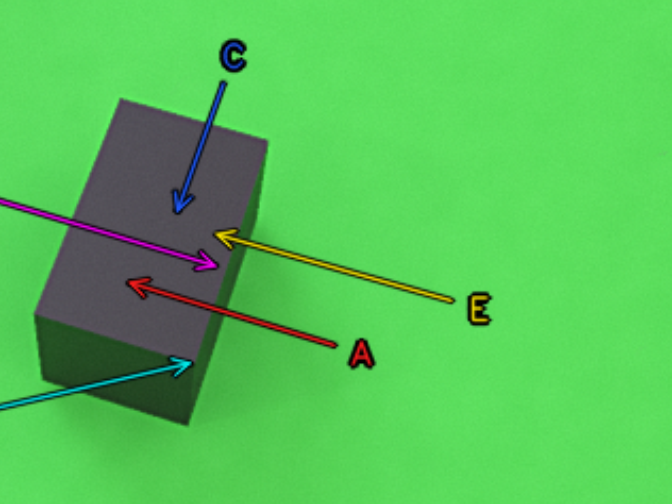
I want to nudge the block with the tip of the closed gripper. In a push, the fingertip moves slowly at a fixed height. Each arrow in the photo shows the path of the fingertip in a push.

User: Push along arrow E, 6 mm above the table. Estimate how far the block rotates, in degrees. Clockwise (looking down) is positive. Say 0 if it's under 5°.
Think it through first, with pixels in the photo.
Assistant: The push goes from [451, 300] to [217, 234].
In the photo, it goes mostly left.
The center of mass is at [153, 261]. Projected to the push's height, it's at [153, 282].
The push's line passes above the center of mass.
Pushing left, above the center of mass, turns it counterclockwise.
Answer: -27
